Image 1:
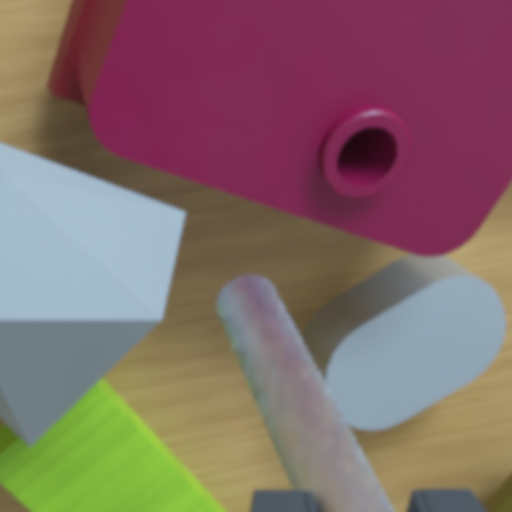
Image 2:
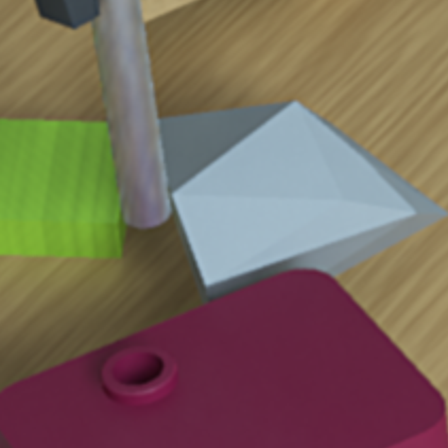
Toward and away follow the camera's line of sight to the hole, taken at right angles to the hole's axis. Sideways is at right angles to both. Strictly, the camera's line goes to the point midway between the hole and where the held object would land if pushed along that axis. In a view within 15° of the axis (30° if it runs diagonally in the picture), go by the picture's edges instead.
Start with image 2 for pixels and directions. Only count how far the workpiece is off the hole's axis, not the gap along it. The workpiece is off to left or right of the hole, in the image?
Right

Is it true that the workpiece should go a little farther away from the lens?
No

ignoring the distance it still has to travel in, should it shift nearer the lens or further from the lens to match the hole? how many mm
nearer the lens, 28 mm

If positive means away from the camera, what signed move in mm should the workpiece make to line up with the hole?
-28 mm

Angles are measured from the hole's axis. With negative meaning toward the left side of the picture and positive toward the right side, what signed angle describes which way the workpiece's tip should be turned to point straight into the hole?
+2°

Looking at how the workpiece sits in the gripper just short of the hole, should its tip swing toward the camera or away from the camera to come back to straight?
Its tip should swing 2° toward the camera.

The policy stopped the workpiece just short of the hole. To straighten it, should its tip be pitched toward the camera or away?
Its tip should be pitched toward the camera.
